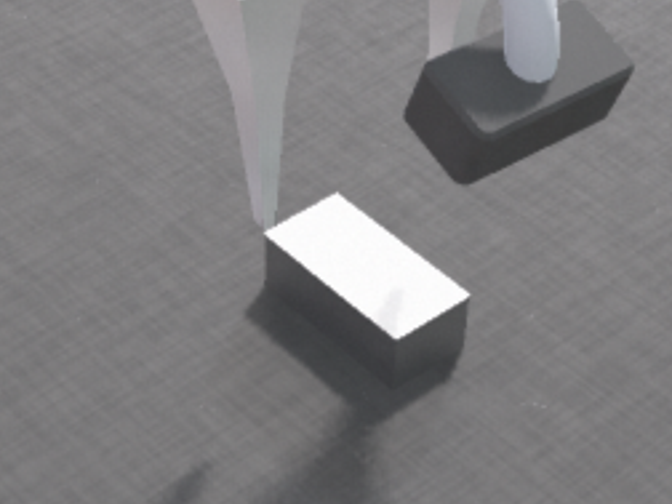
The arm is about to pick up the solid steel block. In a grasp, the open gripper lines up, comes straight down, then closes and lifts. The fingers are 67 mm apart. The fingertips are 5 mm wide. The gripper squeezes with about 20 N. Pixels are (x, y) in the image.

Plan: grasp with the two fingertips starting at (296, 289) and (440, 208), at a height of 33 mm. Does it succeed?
No.
